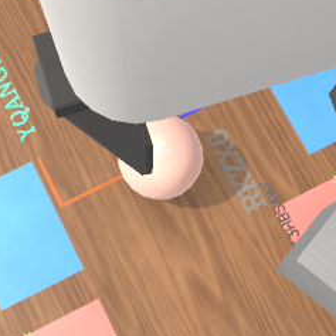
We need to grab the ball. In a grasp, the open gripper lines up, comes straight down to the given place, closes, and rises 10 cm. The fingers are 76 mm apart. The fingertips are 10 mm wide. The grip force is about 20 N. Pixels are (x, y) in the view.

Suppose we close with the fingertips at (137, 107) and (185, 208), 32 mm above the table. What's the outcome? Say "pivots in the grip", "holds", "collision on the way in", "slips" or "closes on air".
holds
